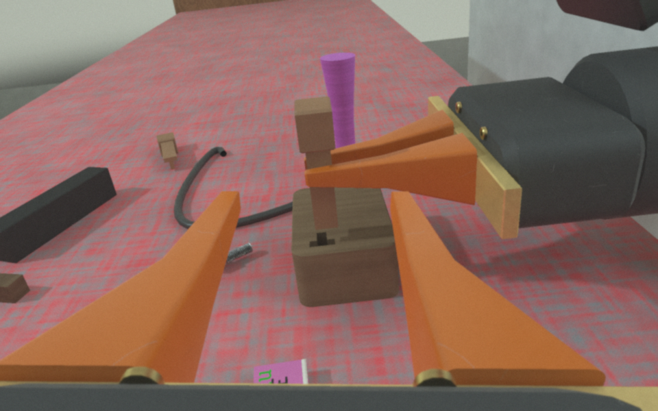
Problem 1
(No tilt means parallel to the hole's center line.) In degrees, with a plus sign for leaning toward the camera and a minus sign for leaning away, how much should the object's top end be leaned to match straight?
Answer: -6°
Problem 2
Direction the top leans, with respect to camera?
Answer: Toward the camera.
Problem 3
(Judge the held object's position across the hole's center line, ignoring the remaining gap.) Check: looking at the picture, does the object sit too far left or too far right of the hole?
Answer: Too far right
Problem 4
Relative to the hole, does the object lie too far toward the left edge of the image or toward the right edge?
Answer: It lies too far toward the right edge.
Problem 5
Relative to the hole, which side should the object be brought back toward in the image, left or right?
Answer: Left
